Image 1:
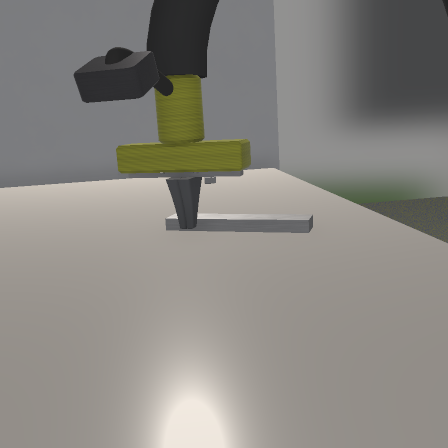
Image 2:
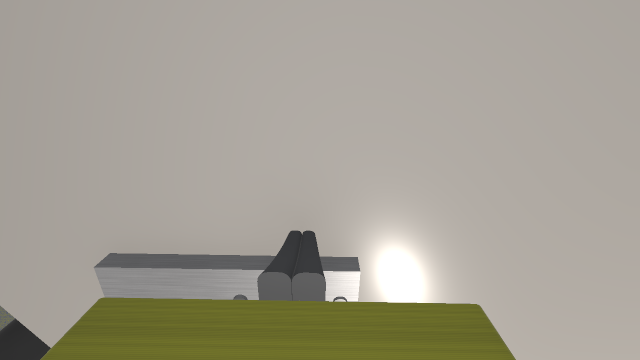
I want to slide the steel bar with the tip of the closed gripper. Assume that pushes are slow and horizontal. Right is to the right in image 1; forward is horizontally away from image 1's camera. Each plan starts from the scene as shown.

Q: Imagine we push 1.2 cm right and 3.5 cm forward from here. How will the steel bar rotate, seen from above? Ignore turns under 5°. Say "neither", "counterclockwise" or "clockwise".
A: clockwise

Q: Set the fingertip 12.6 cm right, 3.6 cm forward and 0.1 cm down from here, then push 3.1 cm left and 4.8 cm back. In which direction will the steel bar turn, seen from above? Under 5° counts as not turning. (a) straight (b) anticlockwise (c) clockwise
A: c

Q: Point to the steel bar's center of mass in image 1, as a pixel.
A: [237, 222]

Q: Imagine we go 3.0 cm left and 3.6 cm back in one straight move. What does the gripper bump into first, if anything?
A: Nothing

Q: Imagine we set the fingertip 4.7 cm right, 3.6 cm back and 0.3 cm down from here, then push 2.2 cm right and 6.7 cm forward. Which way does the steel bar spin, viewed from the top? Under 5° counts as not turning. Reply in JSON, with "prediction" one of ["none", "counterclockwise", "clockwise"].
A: {"prediction": "counterclockwise"}

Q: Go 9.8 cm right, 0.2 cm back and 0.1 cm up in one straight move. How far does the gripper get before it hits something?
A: About 3.6 cm

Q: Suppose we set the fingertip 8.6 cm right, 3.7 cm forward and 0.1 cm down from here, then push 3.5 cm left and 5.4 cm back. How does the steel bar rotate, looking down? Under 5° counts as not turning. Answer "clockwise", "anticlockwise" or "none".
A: clockwise

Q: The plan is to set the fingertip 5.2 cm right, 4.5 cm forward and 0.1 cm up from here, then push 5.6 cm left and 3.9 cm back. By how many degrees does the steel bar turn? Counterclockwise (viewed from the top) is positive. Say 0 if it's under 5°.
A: 26

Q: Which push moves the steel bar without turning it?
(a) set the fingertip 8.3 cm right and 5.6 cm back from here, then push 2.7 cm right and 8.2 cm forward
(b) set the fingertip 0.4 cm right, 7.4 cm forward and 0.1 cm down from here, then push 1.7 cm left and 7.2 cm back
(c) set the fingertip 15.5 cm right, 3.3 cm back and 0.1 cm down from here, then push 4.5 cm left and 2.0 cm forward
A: (c)

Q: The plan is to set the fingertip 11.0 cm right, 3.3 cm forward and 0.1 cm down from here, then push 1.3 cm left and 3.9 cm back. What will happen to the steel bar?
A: It slides, and turns clockwise by about 15° (seen from above).

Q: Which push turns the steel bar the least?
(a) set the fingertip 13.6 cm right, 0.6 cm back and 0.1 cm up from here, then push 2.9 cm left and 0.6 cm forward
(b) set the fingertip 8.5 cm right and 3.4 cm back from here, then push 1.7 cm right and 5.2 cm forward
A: (a)
